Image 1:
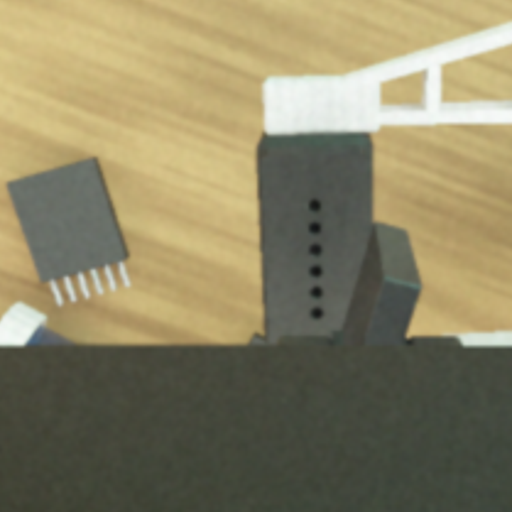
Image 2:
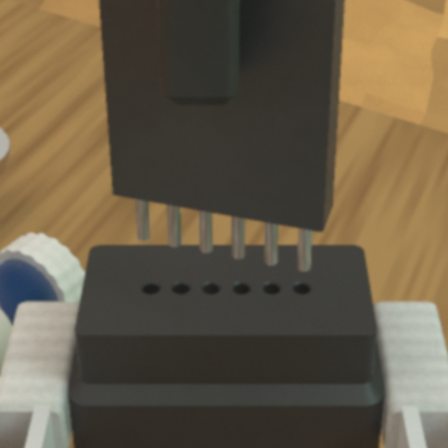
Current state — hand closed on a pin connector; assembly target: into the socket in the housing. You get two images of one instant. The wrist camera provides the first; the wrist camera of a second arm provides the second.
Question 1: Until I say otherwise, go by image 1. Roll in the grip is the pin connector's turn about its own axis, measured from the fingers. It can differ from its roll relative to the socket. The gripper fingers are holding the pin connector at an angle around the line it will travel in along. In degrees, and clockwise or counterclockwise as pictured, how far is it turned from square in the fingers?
16 degrees, clockwise
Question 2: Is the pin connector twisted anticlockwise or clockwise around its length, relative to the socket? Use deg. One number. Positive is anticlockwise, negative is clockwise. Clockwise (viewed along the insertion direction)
-17
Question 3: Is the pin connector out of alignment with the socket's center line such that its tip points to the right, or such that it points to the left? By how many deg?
0 deg
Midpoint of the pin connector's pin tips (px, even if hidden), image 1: [366, 284]
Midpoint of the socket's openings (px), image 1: [315, 261]
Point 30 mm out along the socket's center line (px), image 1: [311, 328]
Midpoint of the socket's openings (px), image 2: [226, 287]
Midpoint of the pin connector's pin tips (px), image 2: [222, 251]
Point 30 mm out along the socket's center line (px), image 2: [225, 60]
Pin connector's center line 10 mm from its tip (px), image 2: [221, 173]
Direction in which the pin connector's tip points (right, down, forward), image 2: [0.00, 0.86, 0.51]
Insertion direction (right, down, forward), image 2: [0.00, 0.86, 0.51]
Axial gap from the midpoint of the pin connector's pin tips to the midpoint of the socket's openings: 11.3 mm
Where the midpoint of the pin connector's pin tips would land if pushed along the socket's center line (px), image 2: [222, 332]
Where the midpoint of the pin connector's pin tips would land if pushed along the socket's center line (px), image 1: [363, 262]
